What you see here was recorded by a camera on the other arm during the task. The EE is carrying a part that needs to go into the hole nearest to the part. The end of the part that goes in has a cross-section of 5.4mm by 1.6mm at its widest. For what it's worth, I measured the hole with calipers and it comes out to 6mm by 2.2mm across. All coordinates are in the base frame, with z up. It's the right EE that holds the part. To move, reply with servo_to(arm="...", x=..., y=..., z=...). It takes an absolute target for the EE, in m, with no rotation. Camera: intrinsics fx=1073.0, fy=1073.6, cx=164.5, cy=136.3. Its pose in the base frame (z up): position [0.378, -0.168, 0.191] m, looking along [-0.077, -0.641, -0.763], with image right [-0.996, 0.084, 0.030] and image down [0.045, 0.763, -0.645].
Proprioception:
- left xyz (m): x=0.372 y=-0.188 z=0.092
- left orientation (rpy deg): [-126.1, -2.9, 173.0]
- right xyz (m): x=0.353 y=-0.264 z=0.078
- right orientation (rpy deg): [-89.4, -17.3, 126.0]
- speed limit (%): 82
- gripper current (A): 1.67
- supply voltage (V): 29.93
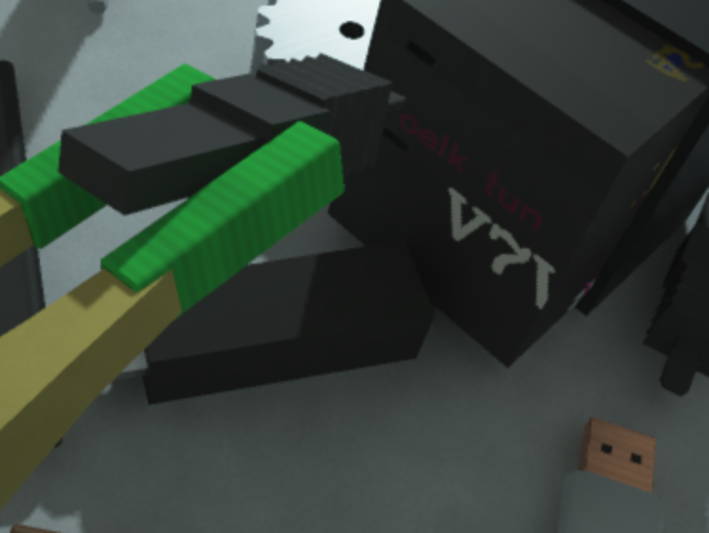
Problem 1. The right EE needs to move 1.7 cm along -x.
servo_to(arm="right", x=0.336, y=-0.264, z=0.078)
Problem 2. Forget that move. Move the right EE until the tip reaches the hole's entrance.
servo_to(arm="right", x=0.345, y=-0.277, z=0.074)
